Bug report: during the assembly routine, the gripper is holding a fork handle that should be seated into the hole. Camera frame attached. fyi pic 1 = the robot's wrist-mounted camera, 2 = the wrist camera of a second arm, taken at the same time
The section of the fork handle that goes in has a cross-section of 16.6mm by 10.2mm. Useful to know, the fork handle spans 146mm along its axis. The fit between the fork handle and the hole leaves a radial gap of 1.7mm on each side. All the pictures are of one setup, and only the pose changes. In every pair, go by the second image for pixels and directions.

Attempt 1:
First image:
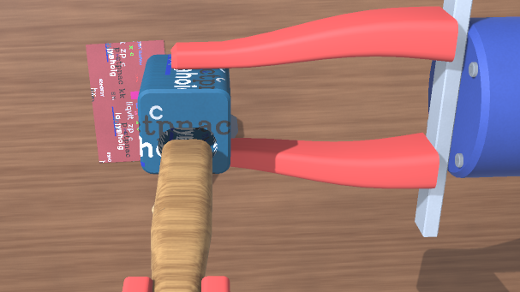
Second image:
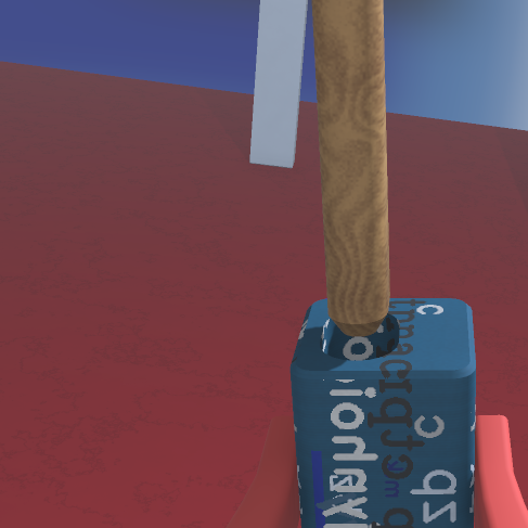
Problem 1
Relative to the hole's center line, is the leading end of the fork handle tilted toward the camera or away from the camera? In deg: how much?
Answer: 0°

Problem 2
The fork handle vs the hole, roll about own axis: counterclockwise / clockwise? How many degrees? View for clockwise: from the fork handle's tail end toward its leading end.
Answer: 0°

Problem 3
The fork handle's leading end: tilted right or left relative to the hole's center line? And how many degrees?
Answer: 0°

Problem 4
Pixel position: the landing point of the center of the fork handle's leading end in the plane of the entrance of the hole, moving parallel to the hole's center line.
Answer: (360, 333)

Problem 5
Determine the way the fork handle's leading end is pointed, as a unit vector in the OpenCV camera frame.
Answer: [-0.01, 0.92, 0.40]

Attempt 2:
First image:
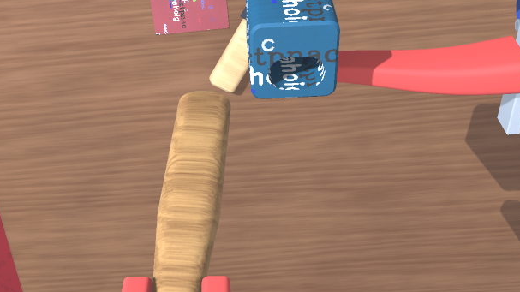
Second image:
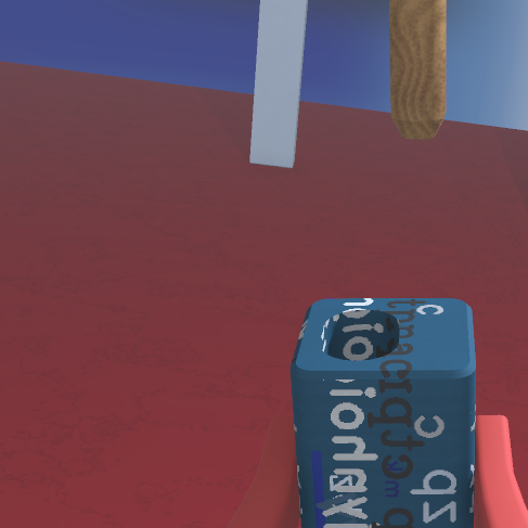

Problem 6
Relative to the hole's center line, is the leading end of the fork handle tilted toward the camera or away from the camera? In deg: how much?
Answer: Toward, 5°

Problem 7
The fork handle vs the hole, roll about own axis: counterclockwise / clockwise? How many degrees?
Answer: Clockwise, 2°

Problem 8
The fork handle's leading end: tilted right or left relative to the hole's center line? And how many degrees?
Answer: 0°

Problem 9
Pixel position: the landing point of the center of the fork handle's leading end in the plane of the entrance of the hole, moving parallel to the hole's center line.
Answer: (420, 265)

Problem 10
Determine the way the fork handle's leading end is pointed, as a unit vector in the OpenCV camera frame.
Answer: [-0.01, 0.95, 0.32]

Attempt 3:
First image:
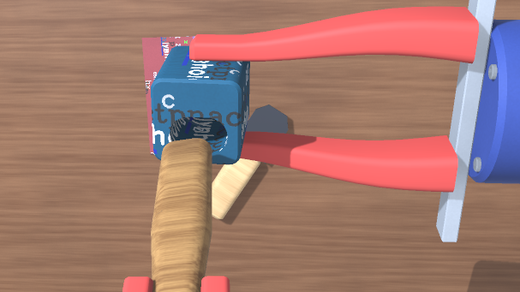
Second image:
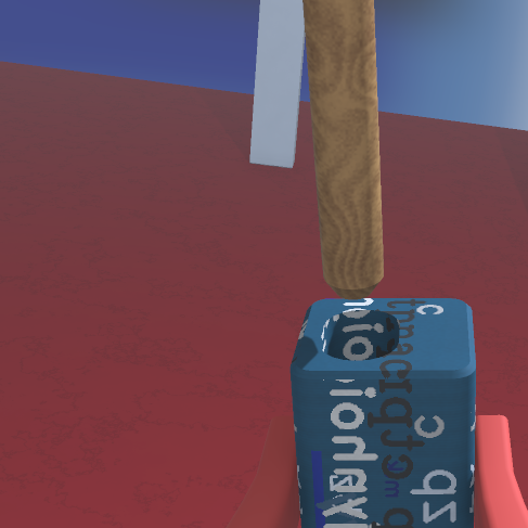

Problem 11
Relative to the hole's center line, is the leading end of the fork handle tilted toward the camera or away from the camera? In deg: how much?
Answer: Away, 7°

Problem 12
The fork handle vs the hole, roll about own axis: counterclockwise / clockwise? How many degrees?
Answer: Counterclockwise, 9°

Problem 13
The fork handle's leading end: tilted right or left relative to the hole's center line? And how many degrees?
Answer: Right, 1°

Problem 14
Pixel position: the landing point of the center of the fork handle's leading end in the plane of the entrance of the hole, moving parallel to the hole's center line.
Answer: (355, 327)

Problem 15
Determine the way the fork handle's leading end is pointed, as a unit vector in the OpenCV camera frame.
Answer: [-0.01, 0.86, 0.51]

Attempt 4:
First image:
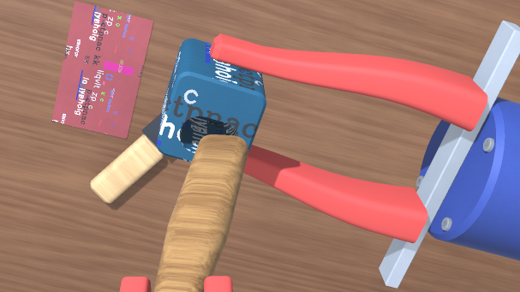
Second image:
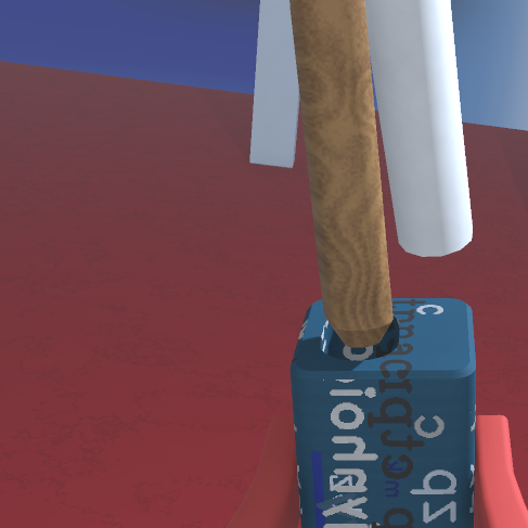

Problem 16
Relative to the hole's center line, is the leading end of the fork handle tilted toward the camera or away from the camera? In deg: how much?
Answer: Toward, 8°

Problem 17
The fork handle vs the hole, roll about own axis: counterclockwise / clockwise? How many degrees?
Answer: Counterclockwise, 18°

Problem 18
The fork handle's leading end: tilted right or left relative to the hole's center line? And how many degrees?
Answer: Right, 3°

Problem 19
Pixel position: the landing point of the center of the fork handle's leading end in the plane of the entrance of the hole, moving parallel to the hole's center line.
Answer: (360, 347)

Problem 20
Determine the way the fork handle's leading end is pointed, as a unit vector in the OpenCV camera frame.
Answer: [0.06, 0.96, 0.28]

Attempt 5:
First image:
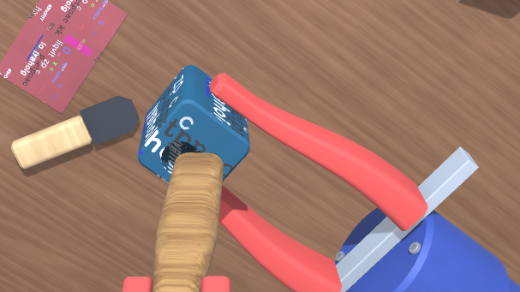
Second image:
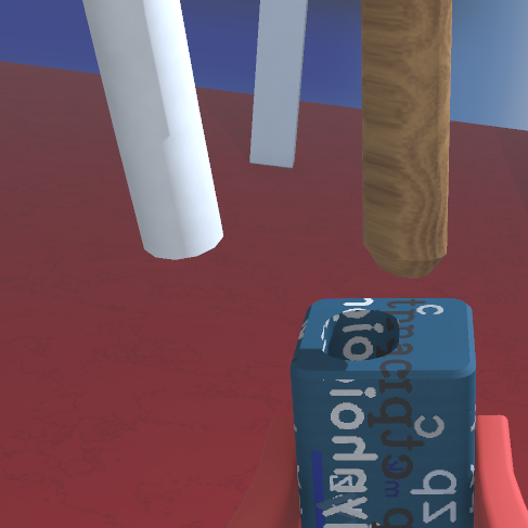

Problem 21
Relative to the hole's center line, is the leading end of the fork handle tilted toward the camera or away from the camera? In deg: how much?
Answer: Toward, 4°

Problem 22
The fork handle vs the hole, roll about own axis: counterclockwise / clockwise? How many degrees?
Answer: Counterclockwise, 39°

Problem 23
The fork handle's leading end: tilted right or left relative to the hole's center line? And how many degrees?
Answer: Left, 1°

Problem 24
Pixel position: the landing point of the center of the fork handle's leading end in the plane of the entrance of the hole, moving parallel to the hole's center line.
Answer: (405, 332)

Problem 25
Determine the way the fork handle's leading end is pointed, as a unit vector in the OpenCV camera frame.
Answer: [-0.03, 0.94, 0.33]
